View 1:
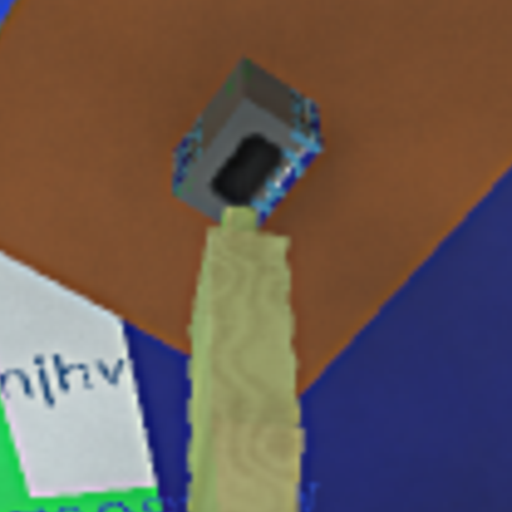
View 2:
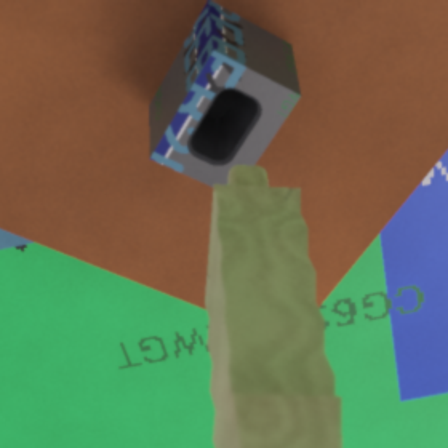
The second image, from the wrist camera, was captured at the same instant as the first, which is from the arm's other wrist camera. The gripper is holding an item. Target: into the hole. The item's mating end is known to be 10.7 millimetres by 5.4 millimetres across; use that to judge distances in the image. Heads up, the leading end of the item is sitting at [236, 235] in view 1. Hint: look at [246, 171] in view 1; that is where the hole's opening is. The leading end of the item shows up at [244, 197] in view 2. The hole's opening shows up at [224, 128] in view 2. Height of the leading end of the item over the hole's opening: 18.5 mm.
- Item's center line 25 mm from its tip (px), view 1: [238, 340]
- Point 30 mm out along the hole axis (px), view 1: [250, 273]
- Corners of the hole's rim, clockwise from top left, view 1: [251, 131], [286, 154], [242, 209], [207, 189]
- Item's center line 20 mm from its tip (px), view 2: [254, 281]
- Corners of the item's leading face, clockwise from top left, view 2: [229, 164], [266, 166], [259, 228], [224, 226]
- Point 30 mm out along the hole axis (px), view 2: [236, 252]
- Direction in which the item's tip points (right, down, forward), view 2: [-0.07, -0.73, 0.68]
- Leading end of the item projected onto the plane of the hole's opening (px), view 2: [236, 123]
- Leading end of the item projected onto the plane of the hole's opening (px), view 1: [234, 174]
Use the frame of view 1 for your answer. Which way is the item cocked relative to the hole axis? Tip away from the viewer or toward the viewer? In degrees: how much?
Toward, 3.9 degrees
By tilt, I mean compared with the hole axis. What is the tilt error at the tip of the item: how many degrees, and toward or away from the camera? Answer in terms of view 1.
3.9° toward the camera
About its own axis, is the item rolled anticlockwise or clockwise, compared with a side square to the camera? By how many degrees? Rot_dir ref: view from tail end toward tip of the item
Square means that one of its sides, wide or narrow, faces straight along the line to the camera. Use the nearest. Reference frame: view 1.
Clockwise, 11.2 degrees
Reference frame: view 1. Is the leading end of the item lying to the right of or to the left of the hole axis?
Left
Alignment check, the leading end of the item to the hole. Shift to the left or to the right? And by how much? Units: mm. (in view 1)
Right, 2 mm
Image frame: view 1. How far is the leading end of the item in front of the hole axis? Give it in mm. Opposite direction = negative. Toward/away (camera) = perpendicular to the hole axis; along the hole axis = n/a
0
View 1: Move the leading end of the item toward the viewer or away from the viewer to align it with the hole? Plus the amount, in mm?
0 mm
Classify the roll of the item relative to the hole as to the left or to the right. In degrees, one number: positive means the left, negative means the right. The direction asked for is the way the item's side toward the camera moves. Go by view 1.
25.2
